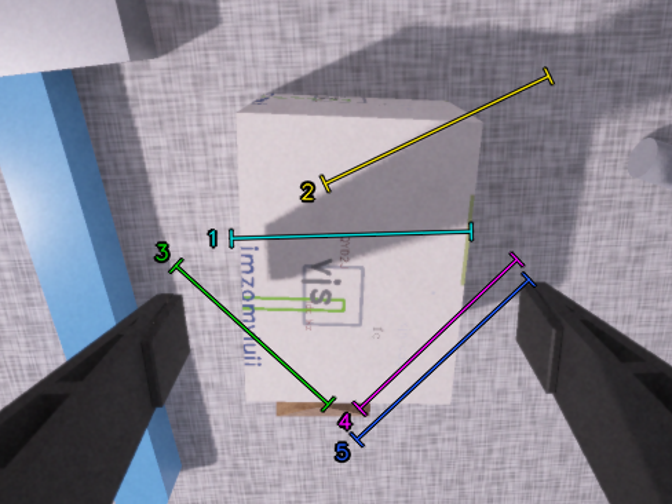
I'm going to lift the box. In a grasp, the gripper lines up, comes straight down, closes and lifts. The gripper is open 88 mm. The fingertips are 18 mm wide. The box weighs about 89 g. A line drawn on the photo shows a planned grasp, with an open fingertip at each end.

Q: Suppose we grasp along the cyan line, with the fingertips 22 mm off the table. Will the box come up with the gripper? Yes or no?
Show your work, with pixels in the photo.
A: Open fingertips: (231, 238) and (471, 231)
Way in: clear.
The fingers overlap it by 31 mm from their tips.
Width at the pads: 69 mm
Once gripped, the pads press on it head-on.
Weight: about 89 g
Center of mass: (353, 241), 2 mm horizontally from the middle of where it's gripped
The pads can hold that.
Answer: Yes
